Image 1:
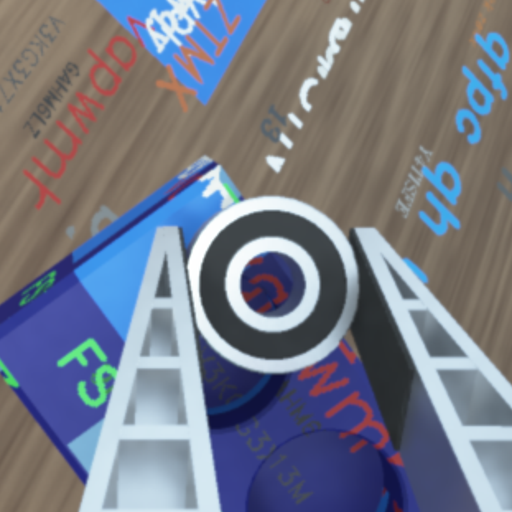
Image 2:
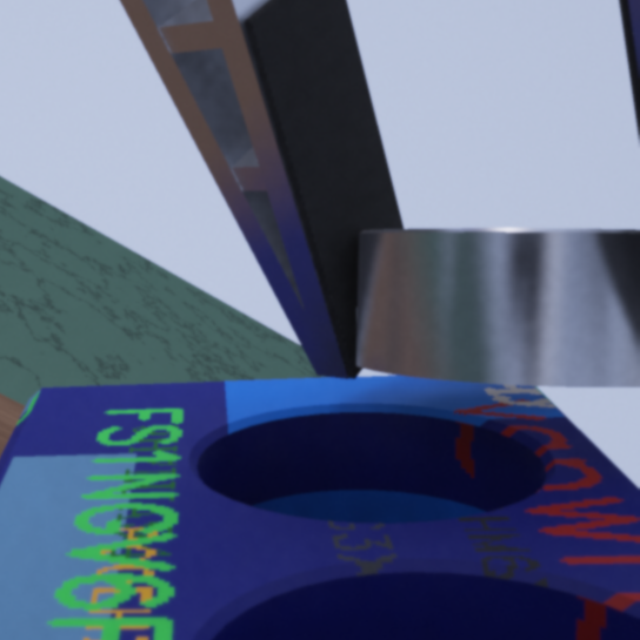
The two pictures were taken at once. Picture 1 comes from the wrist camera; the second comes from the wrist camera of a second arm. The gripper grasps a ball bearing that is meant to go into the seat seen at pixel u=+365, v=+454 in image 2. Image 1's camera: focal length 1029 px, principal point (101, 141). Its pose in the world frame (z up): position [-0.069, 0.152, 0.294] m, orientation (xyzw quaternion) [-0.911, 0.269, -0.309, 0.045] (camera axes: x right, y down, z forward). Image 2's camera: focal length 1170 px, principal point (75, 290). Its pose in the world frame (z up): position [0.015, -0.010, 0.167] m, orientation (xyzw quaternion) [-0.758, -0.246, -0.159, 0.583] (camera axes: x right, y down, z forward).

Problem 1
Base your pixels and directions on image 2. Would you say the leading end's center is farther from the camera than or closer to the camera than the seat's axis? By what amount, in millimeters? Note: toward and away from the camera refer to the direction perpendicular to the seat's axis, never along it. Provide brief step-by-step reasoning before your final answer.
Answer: Image 2: leading end at (520, 369), seat at (365, 454)
Image 1: leading end at (261, 281), seat at (212, 352)
Let g be the gap along the axis, d the offset away from image 2's camera, and s the offset to the right in image 2
s ≈ 13.5 mm
In image 2 it looks 8.0 mm out along the axis: 0.94 g + 0.33 d - 0.02 s = 8.0
In image 1 it looks -7.0 mm out along the axis: 0.31 g - 0.95 d + 0.05 s = -7.0
Solving: g = 5.3 mm, d = 9.8 mm
Final answer: farther, 9.8 mm
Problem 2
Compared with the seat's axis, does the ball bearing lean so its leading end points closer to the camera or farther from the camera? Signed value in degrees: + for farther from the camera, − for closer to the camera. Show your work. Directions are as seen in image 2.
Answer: If it were straight, the ball bearing would be seen about 75° from end-on
It's seen about 85° from end-on
Its tail end leans 85 - 75 = 10° farther from the camera, so its leading end points closer to the camera
Final answer: -10
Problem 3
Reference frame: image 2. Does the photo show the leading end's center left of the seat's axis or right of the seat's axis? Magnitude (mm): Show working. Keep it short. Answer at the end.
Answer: Leading end at (520, 369), seat at (365, 454)
Gap along the axis ≈ 5.4 mm
Pushed straight in, it lands at (520, 425)
Its miss has a component of 154.9 px right
Scale that way ≈ 11.51 px/mm
Offset = 154.9 / 11.51 = 13.5 mm
Final answer: right, 13.5 mm
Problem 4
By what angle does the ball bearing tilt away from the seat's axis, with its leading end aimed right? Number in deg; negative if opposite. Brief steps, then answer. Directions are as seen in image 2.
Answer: Leading end at (520, 369)
10 mm back along its center line: (523, 261)
If it were straight, that would be at (521, 263)
The difference has a component of 3.1 px right
At about 11.68 px/mm, that's 3.1 / 11.68 = 0.3 mm
Its tail end leans asin(0.3 / 10) = 2° that way, so its leading end points left
Final answer: -2
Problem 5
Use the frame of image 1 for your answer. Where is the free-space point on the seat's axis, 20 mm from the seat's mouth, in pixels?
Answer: (229, 386)
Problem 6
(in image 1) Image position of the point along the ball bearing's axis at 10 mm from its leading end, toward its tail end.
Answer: (270, 283)
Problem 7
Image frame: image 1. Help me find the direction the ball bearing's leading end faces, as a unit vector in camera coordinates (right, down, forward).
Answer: [0.01, 0.10, 1.00]
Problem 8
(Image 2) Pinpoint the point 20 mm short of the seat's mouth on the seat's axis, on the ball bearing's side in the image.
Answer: (360, 232)
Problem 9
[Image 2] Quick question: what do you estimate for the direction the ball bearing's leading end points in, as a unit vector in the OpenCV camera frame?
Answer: [-0.01, 1.00, 0.03]
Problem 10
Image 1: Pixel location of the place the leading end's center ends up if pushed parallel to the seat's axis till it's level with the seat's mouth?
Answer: (256, 275)
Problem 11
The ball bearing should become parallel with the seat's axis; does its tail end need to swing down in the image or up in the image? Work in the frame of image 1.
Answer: down
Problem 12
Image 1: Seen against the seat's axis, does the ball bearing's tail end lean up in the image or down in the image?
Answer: up
